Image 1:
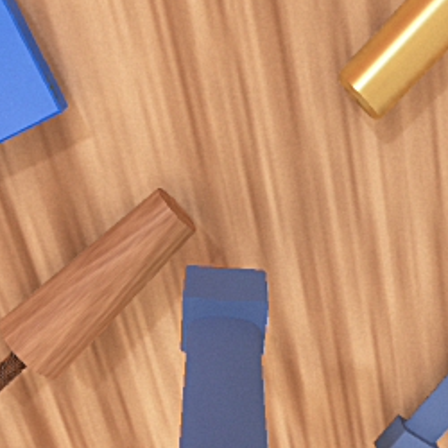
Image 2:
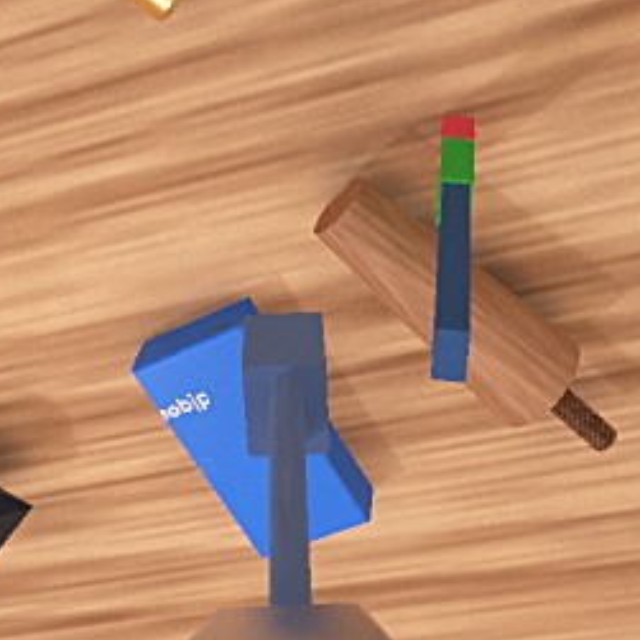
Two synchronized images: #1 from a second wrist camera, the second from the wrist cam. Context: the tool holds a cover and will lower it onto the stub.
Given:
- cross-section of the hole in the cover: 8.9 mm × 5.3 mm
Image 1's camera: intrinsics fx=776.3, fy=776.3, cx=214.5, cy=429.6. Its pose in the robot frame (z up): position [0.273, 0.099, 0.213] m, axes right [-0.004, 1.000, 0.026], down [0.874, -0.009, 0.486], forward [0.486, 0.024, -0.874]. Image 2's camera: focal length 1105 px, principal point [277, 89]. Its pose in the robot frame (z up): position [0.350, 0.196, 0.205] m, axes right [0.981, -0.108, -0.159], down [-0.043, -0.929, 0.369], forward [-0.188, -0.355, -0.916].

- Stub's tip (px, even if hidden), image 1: [218, 402]
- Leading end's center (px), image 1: [223, 293]
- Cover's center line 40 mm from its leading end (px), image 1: [223, 428]
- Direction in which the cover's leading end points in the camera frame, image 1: [0.01, -0.62, 0.78]
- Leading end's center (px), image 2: [285, 355]
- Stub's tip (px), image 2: [450, 355]
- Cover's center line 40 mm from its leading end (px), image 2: [290, 580]
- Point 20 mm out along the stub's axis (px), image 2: [448, 452]
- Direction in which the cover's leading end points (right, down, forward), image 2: [-0.01, -0.39, 0.92]
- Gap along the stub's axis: 1 mm
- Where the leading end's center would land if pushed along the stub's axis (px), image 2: [286, 350]
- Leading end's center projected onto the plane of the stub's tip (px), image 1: [223, 291]
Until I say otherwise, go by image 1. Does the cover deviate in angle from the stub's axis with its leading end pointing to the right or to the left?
Right
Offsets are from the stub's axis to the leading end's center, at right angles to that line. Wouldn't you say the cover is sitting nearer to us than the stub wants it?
Yes
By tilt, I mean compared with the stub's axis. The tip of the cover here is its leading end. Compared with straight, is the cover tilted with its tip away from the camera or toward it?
It's tilted with its tip toward the camera.
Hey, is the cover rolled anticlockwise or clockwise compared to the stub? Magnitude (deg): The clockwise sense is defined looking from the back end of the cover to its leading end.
Anticlockwise, 4°
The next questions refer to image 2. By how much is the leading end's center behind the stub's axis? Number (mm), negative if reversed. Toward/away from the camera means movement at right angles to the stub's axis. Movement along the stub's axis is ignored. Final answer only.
4
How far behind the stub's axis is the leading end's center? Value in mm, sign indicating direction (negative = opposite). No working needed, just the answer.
4
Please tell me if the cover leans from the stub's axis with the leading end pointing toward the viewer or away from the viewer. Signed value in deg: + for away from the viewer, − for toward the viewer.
0
